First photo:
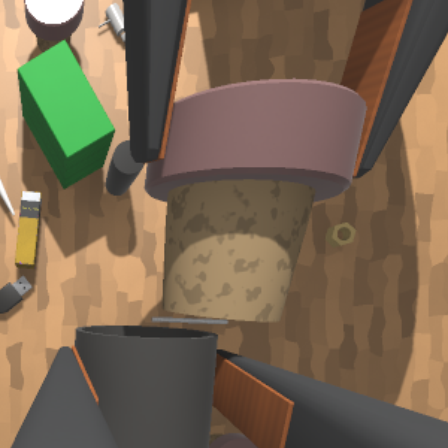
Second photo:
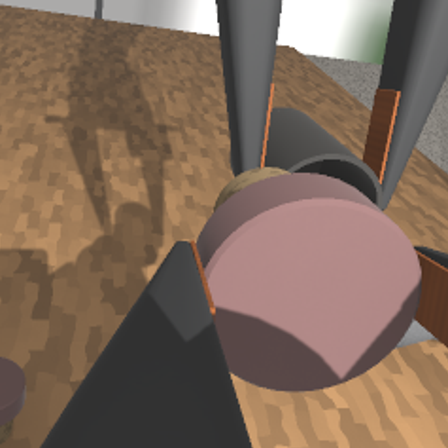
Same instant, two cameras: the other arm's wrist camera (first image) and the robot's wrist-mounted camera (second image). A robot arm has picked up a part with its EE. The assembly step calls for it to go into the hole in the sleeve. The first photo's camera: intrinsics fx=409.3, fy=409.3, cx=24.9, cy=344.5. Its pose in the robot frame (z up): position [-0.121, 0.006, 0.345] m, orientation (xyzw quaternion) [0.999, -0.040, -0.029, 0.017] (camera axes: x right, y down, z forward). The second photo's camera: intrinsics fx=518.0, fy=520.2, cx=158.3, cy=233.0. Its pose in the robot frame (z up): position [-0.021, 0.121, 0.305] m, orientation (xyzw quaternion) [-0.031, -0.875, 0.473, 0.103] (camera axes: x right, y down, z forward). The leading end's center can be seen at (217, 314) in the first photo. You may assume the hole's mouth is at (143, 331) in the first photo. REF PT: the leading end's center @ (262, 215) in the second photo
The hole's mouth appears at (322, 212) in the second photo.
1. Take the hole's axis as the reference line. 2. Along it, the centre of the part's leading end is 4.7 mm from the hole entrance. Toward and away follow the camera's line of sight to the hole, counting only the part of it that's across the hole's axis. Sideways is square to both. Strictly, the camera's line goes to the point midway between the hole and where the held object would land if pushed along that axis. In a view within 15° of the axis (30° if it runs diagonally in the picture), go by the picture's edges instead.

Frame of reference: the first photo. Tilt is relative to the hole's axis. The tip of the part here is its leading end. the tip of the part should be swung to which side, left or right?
right

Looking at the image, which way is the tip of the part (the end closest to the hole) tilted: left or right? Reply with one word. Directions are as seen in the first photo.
left
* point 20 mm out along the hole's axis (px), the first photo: (148, 251)
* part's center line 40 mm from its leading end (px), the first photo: (244, 145)
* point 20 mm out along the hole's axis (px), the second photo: (349, 246)
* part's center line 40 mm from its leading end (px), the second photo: (301, 291)
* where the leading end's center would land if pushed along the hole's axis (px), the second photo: (258, 208)
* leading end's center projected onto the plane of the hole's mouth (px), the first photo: (216, 332)
